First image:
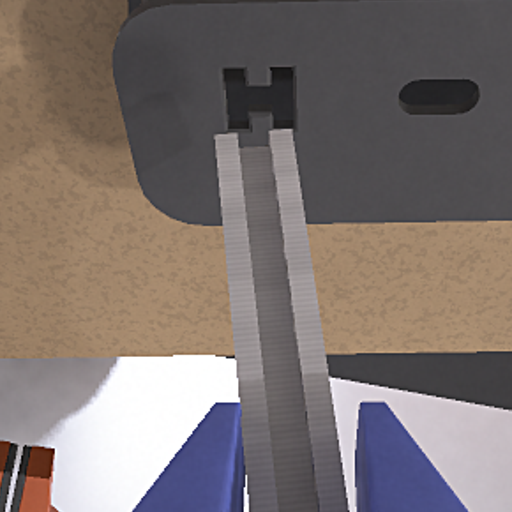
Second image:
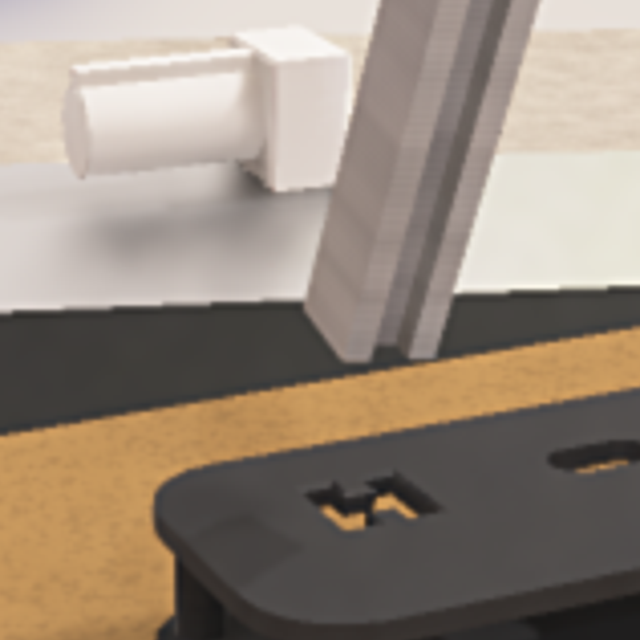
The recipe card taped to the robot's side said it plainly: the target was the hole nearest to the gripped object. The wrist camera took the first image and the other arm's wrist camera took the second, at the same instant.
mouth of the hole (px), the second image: (370, 499)
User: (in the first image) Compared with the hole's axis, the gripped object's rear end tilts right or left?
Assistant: right
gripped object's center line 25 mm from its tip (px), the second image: (441, 63)
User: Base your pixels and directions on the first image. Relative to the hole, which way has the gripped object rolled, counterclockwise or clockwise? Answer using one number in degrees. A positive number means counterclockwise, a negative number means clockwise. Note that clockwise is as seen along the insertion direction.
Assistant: -1.2
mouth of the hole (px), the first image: (259, 100)
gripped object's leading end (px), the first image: (254, 155)
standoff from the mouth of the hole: 14 mm
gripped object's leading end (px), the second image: (367, 337)
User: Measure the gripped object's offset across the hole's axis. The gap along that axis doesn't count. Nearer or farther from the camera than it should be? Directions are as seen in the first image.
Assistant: nearer
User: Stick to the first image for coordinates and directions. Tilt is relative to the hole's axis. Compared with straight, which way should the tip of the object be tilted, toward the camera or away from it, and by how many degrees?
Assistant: Away from the camera, 12.2°
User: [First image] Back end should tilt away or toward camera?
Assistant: toward
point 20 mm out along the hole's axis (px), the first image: (253, 197)
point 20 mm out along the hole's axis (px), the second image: (379, 282)
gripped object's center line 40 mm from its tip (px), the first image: (293, 475)
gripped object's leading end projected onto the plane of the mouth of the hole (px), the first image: (258, 87)
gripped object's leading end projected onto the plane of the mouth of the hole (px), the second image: (361, 490)
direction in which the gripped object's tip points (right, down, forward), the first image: [-0.12, -0.89, 0.44]
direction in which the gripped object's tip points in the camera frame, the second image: [-0.16, 0.75, 0.64]
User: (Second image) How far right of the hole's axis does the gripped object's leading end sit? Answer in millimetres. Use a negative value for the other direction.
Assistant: -1
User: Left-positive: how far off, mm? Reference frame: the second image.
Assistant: 1 mm
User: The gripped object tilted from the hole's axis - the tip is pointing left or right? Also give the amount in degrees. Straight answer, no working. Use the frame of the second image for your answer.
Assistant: left, 11.8°
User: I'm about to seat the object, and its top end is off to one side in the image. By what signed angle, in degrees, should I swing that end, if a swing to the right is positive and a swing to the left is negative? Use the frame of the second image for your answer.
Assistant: -11.8°
